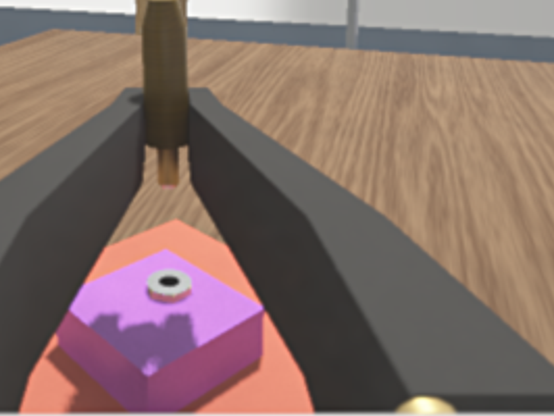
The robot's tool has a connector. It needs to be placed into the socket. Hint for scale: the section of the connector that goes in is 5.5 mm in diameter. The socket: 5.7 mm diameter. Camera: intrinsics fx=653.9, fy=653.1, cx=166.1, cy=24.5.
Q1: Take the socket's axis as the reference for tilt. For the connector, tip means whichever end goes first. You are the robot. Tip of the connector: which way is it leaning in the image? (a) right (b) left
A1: a

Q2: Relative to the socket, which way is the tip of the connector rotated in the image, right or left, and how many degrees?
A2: Right, 2 degrees

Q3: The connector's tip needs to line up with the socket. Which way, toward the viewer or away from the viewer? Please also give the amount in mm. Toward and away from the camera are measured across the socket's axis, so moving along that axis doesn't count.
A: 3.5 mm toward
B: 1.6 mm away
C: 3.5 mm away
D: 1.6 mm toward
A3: C

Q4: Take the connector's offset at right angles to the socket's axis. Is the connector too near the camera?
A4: Yes

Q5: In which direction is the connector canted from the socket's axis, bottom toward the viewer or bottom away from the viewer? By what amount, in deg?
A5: toward, 3°

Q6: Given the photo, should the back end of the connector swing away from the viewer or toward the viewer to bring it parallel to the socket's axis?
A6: toward
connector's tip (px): (168, 185)
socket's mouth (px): (169, 281)
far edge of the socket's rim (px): (169, 275)
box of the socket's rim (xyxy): [158, 275, 180, 287]
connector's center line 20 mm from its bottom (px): (166, 107)
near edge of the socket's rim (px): (169, 287)
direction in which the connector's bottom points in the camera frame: [0.03, 0.99, 0.12]
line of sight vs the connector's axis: 70°
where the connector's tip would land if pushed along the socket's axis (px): (168, 289)
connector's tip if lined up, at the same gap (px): (169, 180)
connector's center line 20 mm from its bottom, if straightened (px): (168, 108)
